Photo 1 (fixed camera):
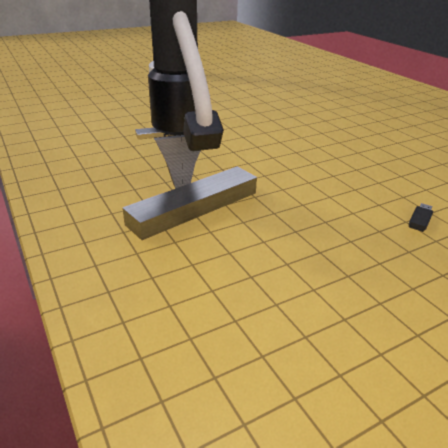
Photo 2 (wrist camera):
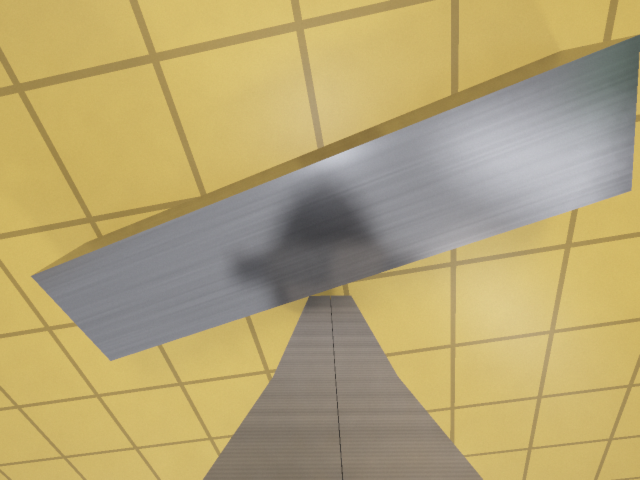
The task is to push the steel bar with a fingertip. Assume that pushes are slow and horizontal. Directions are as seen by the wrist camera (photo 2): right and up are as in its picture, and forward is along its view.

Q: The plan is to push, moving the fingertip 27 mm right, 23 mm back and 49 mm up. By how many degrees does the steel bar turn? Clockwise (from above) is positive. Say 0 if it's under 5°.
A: -18
